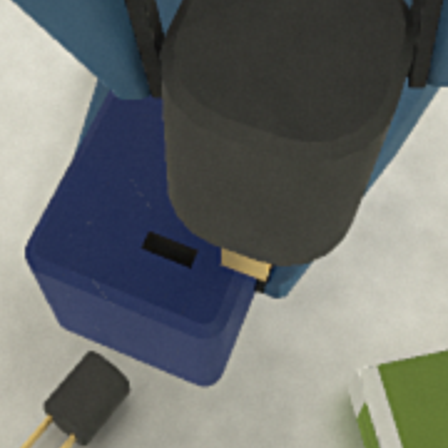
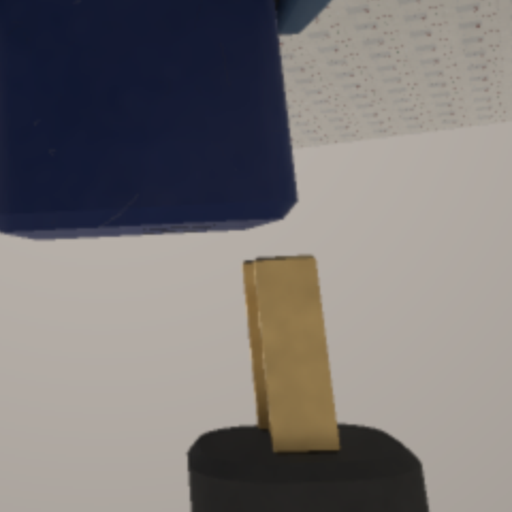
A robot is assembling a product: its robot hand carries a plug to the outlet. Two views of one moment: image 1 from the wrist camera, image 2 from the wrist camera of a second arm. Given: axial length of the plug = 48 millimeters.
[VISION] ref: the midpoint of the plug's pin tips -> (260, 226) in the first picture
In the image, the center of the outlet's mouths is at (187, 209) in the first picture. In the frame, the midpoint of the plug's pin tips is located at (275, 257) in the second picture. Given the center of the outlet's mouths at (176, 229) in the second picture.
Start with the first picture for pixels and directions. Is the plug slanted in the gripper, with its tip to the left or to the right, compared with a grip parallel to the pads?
Left

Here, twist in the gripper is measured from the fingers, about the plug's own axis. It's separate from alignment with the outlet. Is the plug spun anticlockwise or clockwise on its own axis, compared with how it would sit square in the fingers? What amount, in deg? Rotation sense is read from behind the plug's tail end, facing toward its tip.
Clockwise, 21°

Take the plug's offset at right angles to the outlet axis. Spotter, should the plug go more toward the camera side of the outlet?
No

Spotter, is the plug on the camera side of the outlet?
Yes
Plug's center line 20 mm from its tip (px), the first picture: (270, 163)
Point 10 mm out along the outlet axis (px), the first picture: (186, 182)
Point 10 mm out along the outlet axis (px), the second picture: (183, 323)
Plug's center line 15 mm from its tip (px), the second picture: (292, 406)
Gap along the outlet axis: 3.6 mm
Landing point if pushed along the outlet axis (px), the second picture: (272, 225)
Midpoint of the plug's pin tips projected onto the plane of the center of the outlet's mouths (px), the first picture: (259, 235)
